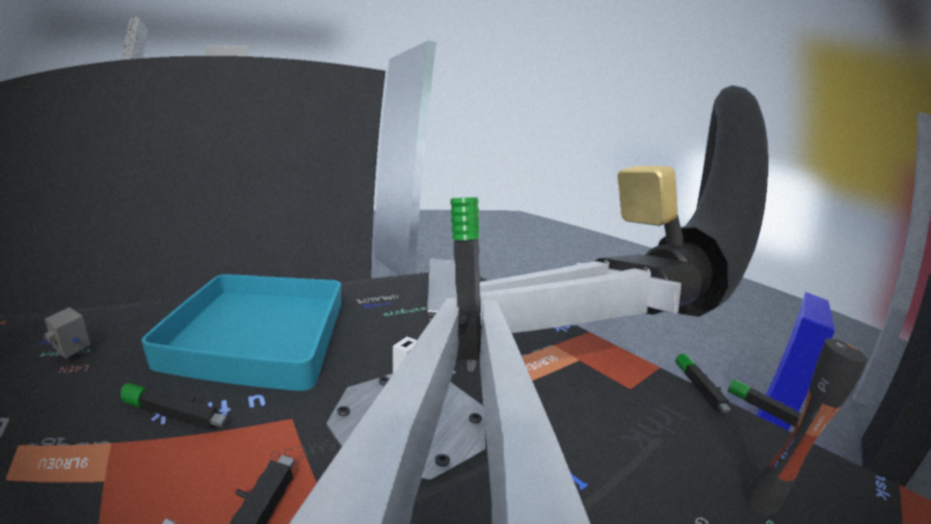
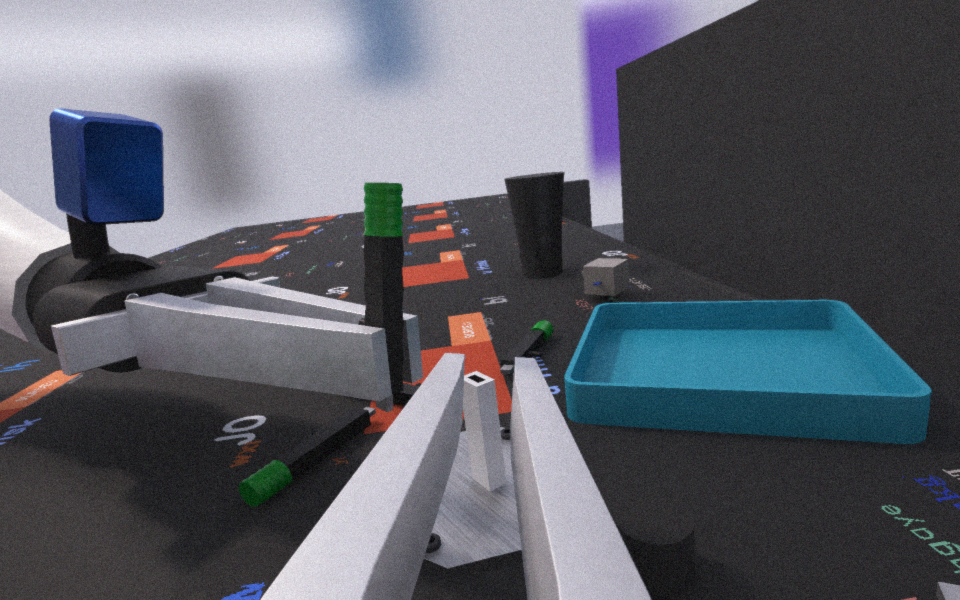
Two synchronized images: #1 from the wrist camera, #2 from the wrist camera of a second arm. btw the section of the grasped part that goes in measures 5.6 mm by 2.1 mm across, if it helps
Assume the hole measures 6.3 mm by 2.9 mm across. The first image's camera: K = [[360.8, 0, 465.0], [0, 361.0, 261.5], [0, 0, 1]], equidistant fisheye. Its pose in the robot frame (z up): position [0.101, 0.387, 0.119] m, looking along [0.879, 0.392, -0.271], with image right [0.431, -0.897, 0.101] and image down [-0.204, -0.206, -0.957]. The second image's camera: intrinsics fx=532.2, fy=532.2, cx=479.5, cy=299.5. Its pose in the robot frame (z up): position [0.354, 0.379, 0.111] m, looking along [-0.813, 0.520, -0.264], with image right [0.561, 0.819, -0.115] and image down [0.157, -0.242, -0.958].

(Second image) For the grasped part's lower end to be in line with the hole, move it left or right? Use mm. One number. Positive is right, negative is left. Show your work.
Bottom at (384, 408), hole at (476, 378)
Gap along the axis ≈ 0.7 mm
Pushed straight in, it lands at (384, 410)
Its miss has a component of 95.2 px left
Scale that way ≈ 3.23 px/mm
Offset = 95.2 / 3.23 = 29.5 mm
Answer: 29.5
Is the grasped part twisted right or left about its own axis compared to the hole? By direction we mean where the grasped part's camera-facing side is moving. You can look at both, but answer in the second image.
right
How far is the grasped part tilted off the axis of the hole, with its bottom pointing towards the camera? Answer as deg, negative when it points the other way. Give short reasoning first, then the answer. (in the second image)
If it were straight, the grasped part would be seen about 65° from end-on
It's seen about 68° from end-on
Its upper end leans 68 - 65 = 3° farther from the camera, so its bottom points closer to the camera
Answer: 3
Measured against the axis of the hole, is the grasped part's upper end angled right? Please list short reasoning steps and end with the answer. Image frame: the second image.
Bottom at (384, 408)
50 mm back along its center line: (383, 240)
If it were straight, that would be at (354, 243)
The difference has a component of 28.1 px right
At about 3.67 px/mm, that's 28.1 / 3.67 = 7.7 mm
Its upper end leans asin(7.7 / 50) = 9° that way, so its bottom points left
Answer: yes
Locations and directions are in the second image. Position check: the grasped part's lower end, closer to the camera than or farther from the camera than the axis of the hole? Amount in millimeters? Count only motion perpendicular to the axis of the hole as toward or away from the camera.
closer, 12.1 mm
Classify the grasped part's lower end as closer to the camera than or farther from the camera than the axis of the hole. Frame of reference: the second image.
closer
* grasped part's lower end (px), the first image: (471, 368)
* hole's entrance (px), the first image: (407, 343)
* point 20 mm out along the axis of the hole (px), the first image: (408, 301)
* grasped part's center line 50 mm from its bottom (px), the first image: (466, 241)
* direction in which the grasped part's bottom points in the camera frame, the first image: [0.04, 0.98, 0.19]
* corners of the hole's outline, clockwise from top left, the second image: (467, 377), (474, 374), (485, 379), (478, 382)
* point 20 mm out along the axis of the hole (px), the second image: (469, 320)
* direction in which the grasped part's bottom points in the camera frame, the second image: [-0.03, 0.98, 0.18]
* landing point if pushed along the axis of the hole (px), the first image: (471, 369)
